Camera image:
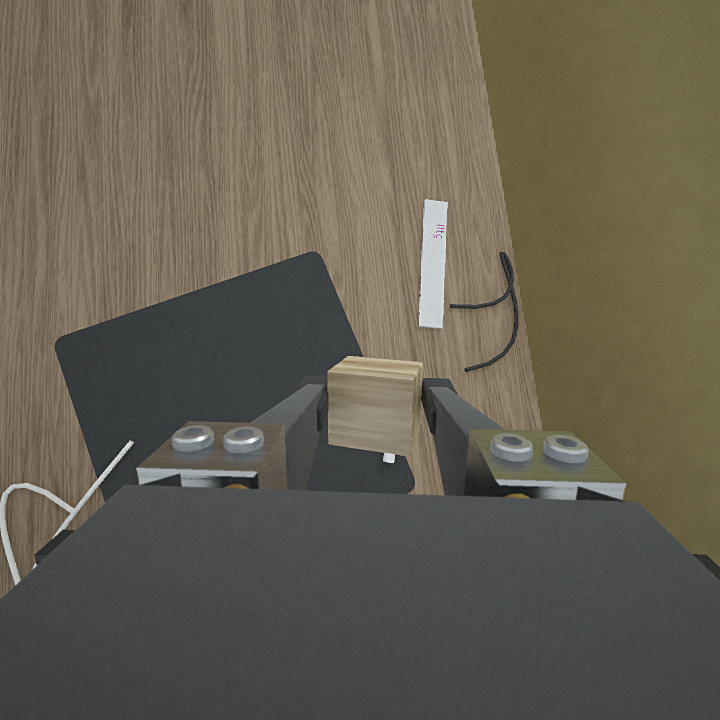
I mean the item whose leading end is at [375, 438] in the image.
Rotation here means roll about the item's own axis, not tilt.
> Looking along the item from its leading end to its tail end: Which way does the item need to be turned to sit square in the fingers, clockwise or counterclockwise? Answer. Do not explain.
clockwise

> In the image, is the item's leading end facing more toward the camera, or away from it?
away
